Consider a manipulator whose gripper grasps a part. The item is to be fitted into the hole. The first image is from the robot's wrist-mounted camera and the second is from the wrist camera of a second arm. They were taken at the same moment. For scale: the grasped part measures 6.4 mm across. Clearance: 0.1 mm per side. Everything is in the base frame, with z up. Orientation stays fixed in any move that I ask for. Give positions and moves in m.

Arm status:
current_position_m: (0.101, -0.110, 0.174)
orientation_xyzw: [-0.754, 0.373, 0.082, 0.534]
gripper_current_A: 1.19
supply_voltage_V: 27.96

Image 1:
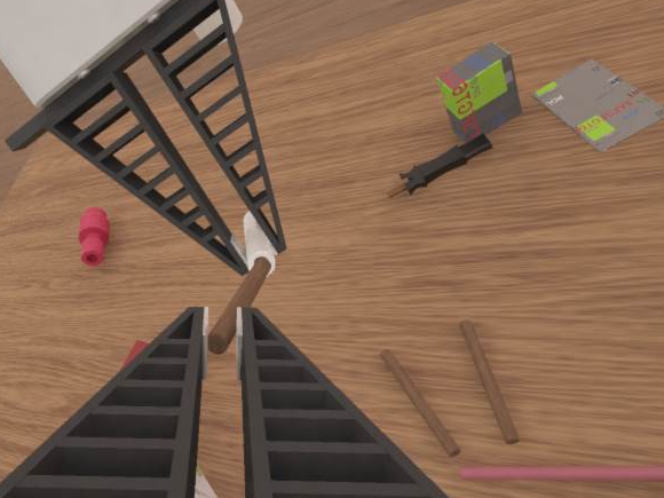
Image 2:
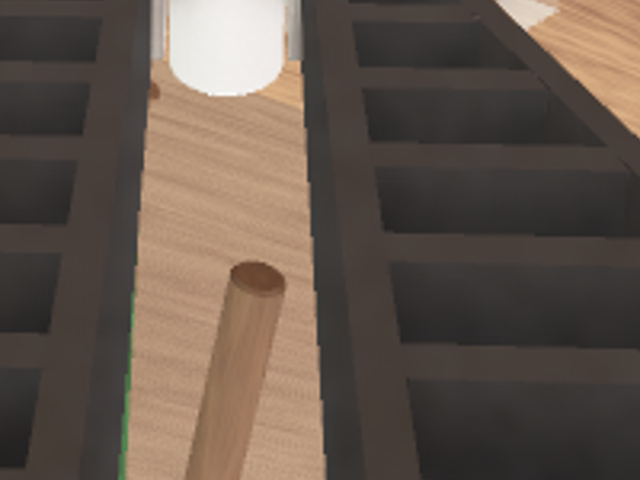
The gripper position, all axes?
(0.101, -0.110, 0.174)

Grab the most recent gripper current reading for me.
1.19 A

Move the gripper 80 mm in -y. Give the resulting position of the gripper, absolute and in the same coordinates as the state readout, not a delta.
(0.101, -0.190, 0.174)
